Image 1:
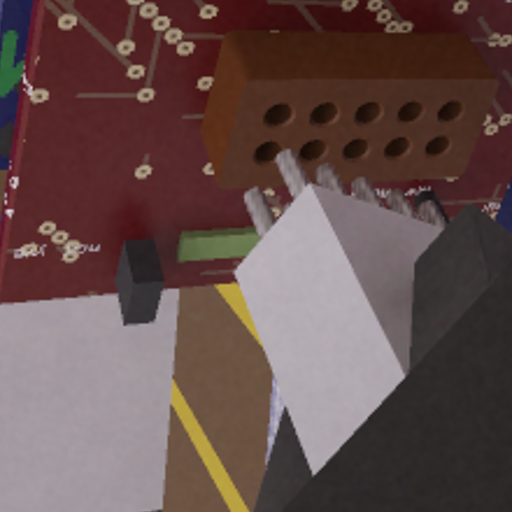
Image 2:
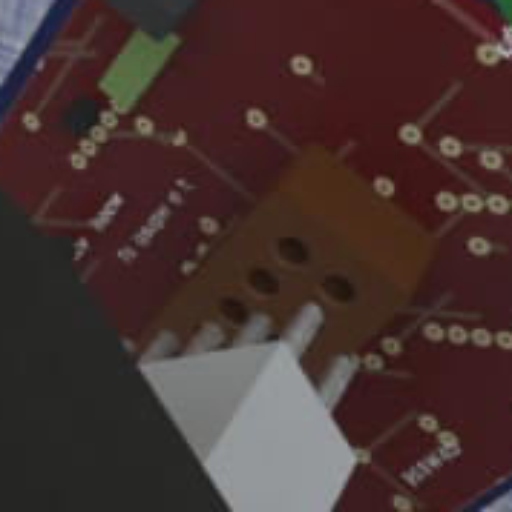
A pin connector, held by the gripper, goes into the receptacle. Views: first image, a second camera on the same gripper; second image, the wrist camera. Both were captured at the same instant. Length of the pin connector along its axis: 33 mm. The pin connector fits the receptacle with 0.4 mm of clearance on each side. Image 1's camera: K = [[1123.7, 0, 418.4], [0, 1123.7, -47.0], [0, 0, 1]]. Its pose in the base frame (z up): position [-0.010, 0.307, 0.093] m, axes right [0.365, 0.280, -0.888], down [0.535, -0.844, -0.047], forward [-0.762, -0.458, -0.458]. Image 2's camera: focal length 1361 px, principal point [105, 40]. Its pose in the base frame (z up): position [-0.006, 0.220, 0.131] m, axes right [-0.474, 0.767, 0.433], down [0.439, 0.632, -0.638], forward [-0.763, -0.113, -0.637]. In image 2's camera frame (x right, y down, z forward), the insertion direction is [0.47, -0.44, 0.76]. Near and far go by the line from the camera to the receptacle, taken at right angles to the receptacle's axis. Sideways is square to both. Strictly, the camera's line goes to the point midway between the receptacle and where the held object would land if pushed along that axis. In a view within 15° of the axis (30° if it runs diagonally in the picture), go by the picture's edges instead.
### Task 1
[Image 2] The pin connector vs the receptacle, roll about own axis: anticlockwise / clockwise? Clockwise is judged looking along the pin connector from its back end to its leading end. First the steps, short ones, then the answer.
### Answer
Across its leading end, its midline runs from [208, 322] to [249, 388]
Matched to the receptacle, that would run from [196, 328] to [261, 383]
So it's rolled about 26° clockwise
Answer: Clockwise

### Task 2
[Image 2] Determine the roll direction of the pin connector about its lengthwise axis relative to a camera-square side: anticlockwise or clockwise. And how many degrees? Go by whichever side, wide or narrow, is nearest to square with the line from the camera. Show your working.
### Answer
Across its leading end, its midline runs from [208, 322] to [249, 388]
Square to the camera, that would run from [194, 331] to [264, 380]
So it's rolled about 33° clockwise
Answer: 33° clockwise

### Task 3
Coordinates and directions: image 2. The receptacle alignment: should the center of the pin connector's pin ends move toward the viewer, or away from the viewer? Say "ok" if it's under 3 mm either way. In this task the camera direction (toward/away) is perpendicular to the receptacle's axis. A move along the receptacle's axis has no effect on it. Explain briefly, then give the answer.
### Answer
Image 2: leading end at [229, 355], receptacle at [254, 331]
Image 1: leading end at [344, 201], receptacle at [362, 132]
Let g be the gap along the axis, d the offset away from image 2's camera, and s the offset to the right in image 2
s ≈ -0.7 mm
In image 2 it looks 2.9 mm out along the axis: 0.71 g + 0.7 d = 2.9
In image 1 it looks -4.7 mm across the axis (right is positive): 0.89 d + 0.45 s = -4.7
Solving: g = 8.9 mm, d = -4.9 mm
Answer: Away

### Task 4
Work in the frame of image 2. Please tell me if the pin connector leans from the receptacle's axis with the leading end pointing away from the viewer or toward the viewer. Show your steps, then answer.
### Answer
If it were straight, the pin connector would be seen about 47° from end-on
It's seen about 50° from end-on
Its back end leans 50 - 47 = 3° away from the viewer, so its leading end points toward the viewer
Answer: Toward
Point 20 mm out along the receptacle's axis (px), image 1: [431, 270]
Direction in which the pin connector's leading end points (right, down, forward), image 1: [-0.41, -0.54, 0.74]
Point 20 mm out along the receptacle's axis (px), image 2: [155, 482]
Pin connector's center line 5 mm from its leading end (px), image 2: [202, 395]
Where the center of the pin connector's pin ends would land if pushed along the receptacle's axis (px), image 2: [269, 294]
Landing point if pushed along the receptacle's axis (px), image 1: [318, 143]
